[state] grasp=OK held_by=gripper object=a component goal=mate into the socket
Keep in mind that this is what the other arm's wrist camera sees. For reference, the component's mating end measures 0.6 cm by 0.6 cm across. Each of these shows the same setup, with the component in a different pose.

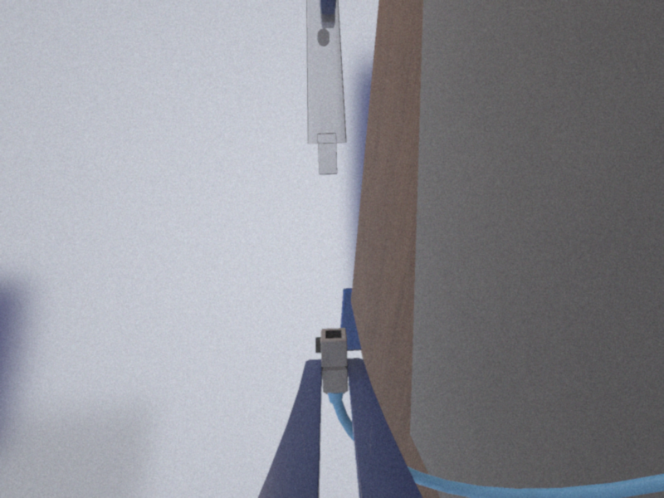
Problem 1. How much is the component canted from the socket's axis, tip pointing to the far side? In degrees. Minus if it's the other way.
0
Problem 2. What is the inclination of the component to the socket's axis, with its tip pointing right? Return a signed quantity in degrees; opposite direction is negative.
0
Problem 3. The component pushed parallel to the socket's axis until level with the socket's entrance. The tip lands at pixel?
[333, 334]

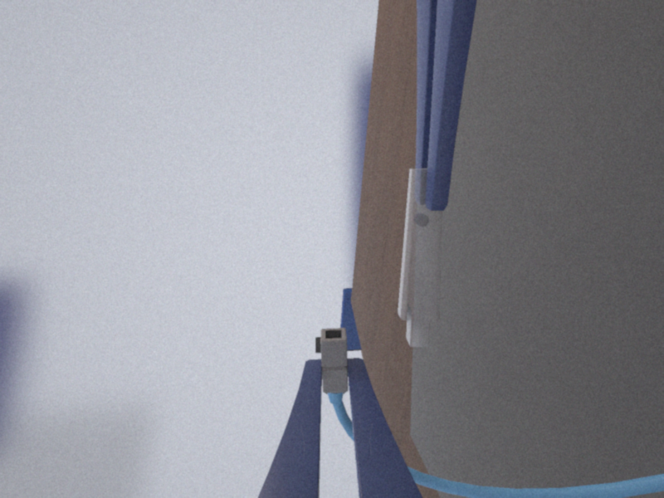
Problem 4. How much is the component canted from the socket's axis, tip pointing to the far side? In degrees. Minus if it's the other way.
-2
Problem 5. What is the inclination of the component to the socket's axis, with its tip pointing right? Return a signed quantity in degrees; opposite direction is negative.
-1
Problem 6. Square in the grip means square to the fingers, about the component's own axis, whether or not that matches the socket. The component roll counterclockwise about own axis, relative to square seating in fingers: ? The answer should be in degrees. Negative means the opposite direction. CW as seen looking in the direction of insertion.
0
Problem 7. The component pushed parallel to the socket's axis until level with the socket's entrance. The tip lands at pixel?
[416, 355]

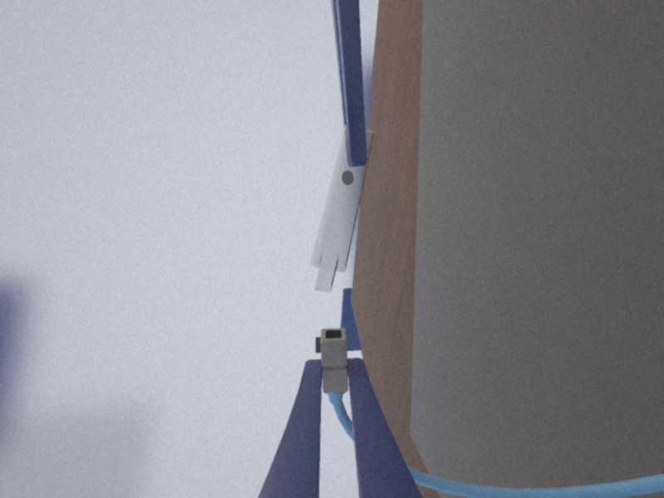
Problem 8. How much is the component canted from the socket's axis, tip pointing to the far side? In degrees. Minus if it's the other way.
+11
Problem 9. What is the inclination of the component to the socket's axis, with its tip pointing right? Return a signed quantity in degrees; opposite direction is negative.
-13
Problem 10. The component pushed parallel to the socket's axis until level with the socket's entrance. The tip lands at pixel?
[324, 334]

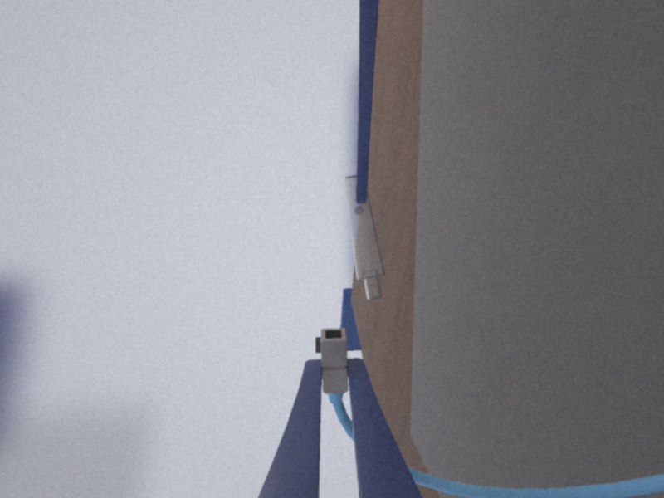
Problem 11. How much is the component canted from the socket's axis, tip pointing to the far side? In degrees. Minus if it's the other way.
-15
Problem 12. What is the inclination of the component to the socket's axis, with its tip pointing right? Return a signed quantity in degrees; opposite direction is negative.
+9
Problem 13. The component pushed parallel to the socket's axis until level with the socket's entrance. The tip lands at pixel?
[374, 302]

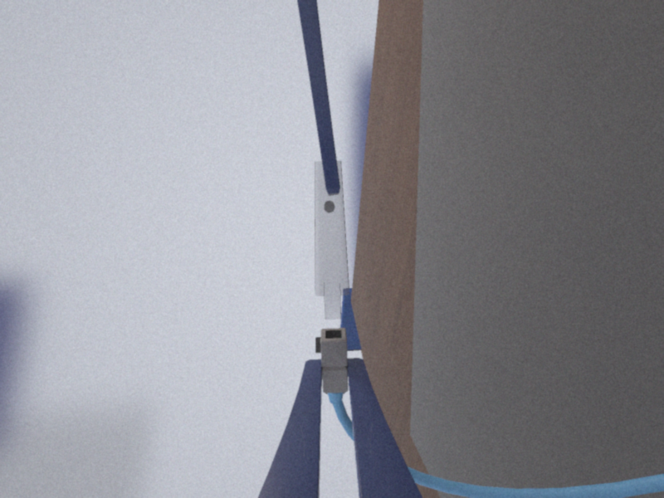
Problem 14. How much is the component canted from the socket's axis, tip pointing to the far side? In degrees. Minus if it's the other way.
0
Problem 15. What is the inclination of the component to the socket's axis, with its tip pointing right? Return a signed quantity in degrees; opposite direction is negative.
0
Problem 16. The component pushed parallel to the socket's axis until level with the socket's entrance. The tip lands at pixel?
[333, 334]

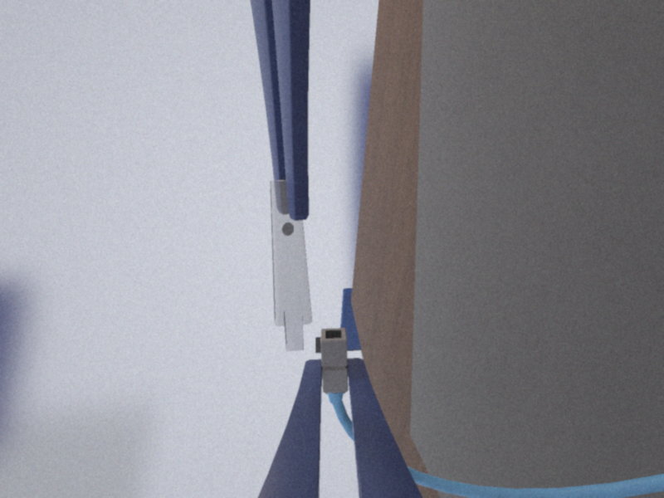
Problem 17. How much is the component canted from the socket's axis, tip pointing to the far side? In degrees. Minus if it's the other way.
-2
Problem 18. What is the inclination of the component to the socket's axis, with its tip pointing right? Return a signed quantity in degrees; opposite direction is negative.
0
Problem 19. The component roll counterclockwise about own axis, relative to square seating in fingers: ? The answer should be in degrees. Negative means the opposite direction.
-19
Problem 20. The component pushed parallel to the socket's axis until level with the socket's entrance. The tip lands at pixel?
[295, 353]

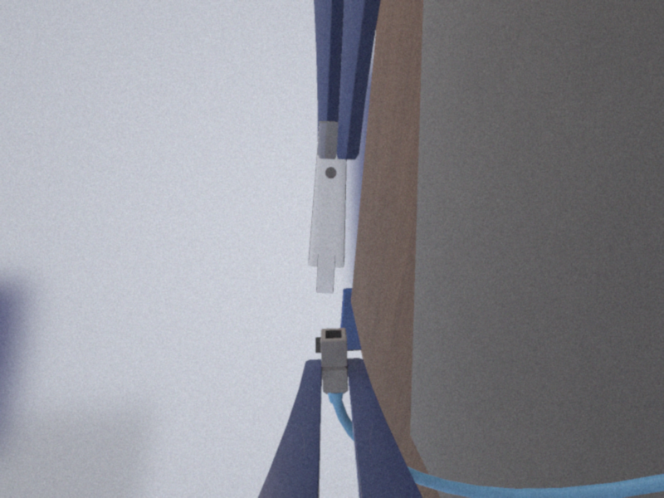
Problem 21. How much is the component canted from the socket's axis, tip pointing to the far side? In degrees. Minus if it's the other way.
-2
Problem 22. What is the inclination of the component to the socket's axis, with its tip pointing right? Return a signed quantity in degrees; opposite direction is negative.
-5
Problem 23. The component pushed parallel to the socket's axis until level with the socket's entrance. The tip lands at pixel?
[326, 339]

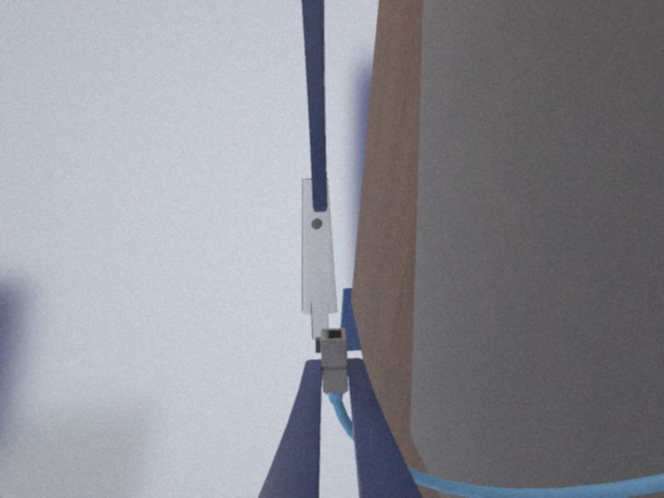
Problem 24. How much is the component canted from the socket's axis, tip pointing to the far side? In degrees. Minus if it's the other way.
-8
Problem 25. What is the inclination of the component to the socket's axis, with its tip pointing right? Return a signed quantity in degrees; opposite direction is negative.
0
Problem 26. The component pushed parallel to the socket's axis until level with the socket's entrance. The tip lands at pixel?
[320, 342]
